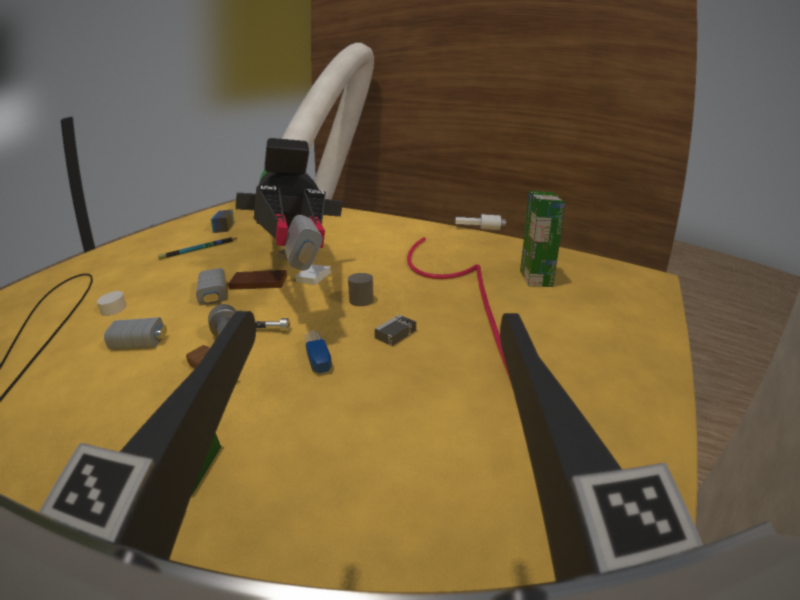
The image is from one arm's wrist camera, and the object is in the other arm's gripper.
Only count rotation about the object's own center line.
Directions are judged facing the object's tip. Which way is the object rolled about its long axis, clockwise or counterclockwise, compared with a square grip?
Clockwise

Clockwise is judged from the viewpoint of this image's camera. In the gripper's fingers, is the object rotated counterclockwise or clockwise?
Clockwise

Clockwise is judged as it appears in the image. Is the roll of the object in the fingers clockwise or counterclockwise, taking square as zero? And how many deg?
Clockwise, 19°

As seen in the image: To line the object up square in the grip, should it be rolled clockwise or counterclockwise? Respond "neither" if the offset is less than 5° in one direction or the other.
Counterclockwise
